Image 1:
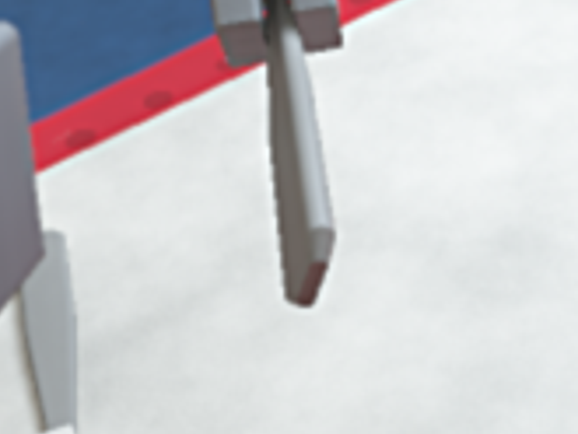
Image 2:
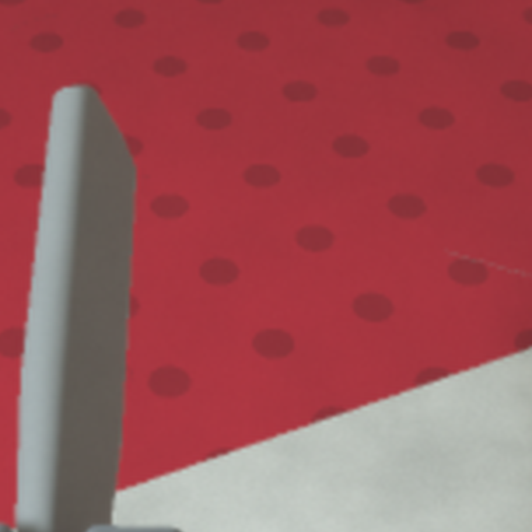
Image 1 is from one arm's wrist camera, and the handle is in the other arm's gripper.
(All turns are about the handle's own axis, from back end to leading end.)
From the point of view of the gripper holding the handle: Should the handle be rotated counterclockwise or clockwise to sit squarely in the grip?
Clockwise
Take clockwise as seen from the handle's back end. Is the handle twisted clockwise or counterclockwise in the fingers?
Counterclockwise
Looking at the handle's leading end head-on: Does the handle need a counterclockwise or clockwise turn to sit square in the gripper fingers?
Counterclockwise
